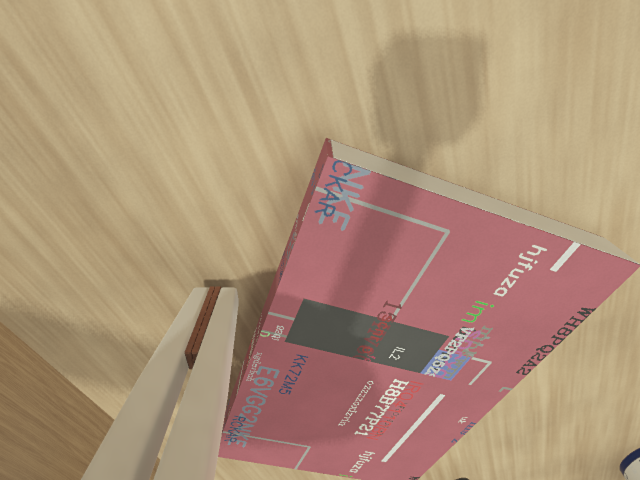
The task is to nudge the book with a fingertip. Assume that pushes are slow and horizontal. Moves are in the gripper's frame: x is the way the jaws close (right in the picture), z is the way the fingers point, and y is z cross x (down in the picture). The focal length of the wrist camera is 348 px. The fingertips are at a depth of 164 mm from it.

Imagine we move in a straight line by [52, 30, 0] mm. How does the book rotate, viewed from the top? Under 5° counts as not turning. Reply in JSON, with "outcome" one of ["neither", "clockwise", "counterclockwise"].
{"outcome": "neither"}
